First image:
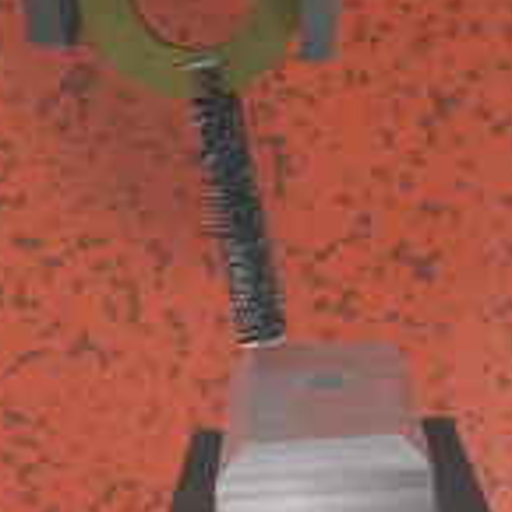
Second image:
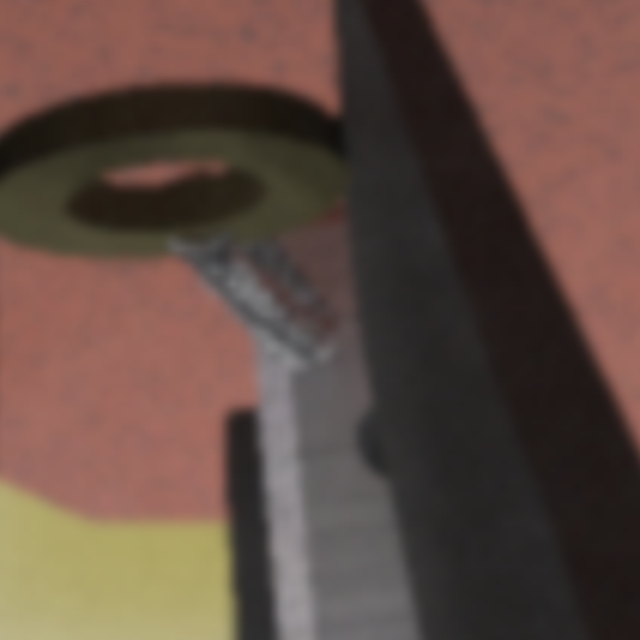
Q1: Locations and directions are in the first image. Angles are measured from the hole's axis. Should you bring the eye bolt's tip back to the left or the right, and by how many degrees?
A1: The left, 8°
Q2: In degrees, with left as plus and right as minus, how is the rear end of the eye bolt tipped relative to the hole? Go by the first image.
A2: +8°
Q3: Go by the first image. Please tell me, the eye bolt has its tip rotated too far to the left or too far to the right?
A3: Too far to the right.
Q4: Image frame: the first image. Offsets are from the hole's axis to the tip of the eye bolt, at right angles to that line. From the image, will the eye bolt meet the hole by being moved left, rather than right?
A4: No
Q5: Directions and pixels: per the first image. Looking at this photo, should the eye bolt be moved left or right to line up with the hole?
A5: It should be moved right.
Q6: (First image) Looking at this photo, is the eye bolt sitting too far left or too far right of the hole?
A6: It's sitting too far left.
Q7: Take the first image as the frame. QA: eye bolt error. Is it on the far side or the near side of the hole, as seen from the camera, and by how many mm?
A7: Far side, 6.9 mm
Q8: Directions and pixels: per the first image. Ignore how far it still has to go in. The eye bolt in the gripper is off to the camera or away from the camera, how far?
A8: Away from the camera, 6.9 mm.
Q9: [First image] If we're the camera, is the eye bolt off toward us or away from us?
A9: away from us
